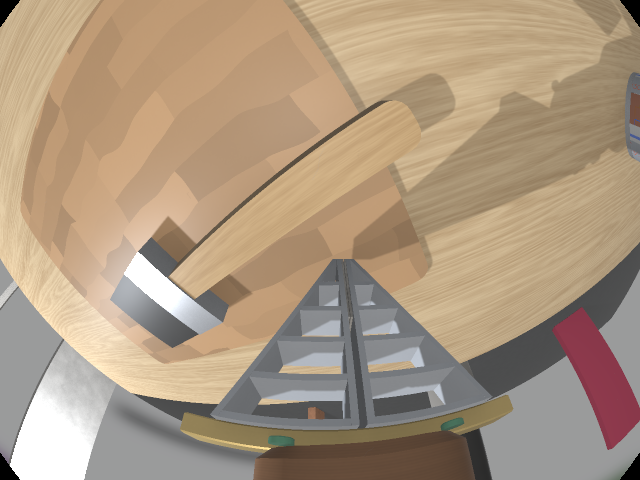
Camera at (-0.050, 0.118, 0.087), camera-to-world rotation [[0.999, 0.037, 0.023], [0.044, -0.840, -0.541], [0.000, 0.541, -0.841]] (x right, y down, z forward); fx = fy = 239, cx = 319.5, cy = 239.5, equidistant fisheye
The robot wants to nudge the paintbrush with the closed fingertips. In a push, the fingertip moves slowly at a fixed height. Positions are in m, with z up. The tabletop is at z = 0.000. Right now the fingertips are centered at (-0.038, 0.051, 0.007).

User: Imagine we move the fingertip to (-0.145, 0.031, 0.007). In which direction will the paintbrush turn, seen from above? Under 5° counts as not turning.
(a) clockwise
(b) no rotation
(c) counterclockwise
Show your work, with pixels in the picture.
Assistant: The push goes from (342, 269) to (149, 284).
In the picture, it goes mostly left.
The center of mass is at (187, 279).
The push's line passes through the center of mass.
Pushing left, through the center of mass, slides it with almost no turn.
Answer: b

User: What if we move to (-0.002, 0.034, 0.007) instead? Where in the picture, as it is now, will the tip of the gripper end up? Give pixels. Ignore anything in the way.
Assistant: (407, 296)

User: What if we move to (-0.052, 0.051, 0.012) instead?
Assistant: (309, 275)

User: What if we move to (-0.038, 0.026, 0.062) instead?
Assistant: (343, 414)
